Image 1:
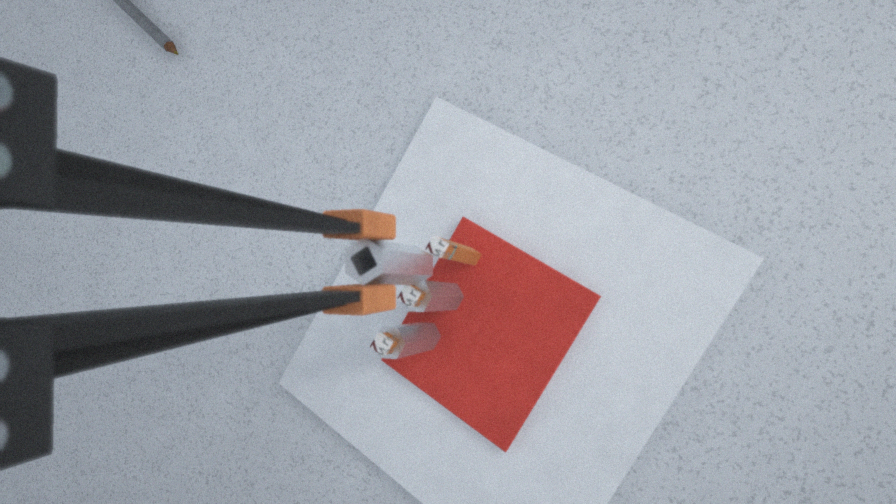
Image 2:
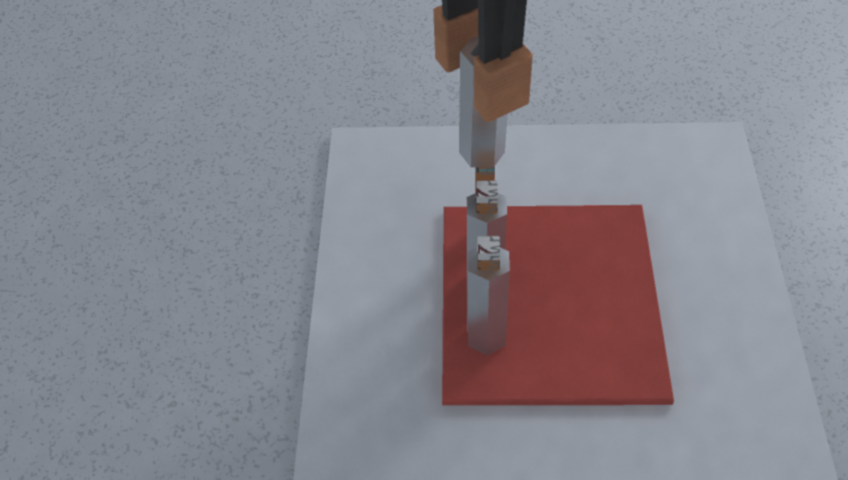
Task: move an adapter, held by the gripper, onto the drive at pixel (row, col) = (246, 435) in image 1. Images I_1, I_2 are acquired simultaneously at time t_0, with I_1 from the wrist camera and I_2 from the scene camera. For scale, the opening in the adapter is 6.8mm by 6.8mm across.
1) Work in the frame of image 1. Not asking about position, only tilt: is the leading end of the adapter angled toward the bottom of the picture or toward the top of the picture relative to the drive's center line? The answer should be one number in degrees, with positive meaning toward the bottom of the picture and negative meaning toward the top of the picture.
-2
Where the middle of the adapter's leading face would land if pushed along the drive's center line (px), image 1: (420, 266)
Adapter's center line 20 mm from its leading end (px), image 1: (394, 263)
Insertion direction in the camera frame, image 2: [0.04, 0.62, 0.78]
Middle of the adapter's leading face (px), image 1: (417, 265)
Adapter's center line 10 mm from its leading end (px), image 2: (482, 130)
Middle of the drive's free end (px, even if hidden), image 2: (485, 137)
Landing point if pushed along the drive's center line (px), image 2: (481, 159)
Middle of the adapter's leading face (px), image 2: (481, 153)
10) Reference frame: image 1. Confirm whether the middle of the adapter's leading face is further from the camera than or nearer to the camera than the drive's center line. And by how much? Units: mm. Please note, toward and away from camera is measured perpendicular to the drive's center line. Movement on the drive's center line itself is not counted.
Further, 4.3 mm
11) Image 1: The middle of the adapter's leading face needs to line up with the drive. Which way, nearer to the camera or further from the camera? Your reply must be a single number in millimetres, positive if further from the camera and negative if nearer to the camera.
-4.3
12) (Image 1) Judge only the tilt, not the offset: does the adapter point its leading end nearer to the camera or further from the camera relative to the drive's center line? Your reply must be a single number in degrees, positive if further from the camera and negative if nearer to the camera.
1
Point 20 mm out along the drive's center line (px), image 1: (414, 240)
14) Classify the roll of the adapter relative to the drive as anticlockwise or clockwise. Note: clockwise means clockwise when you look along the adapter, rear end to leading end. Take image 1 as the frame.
Clockwise
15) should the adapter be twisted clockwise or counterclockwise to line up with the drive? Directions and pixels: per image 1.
counterclockwise
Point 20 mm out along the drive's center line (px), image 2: (486, 90)
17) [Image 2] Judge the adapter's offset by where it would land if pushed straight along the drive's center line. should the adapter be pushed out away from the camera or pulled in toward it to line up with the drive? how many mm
pushed out away from the camera, 9.5 mm
